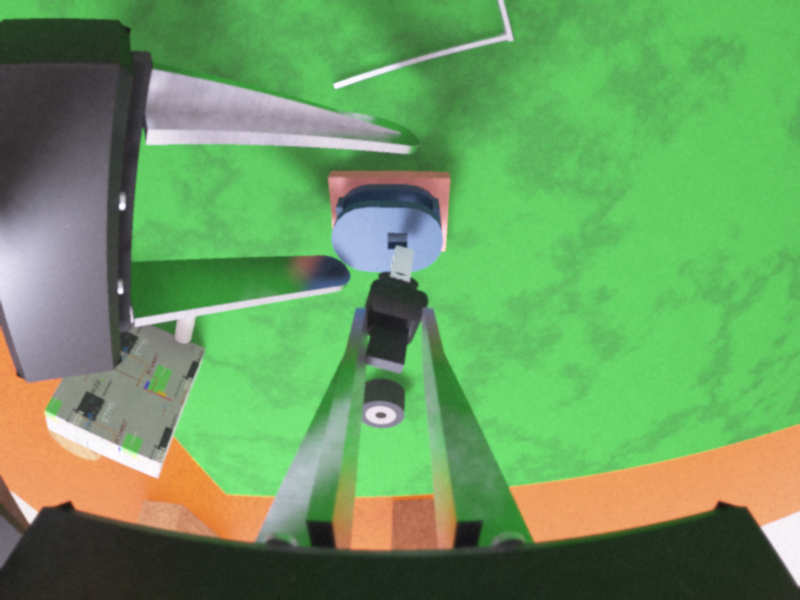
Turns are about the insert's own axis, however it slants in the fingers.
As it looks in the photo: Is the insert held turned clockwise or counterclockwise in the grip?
clockwise
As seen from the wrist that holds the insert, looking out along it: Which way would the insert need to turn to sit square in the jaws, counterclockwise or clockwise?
counterclockwise
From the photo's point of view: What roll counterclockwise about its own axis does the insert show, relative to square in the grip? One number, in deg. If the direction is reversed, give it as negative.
-14.1
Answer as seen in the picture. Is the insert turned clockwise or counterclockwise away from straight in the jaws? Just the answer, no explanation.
clockwise
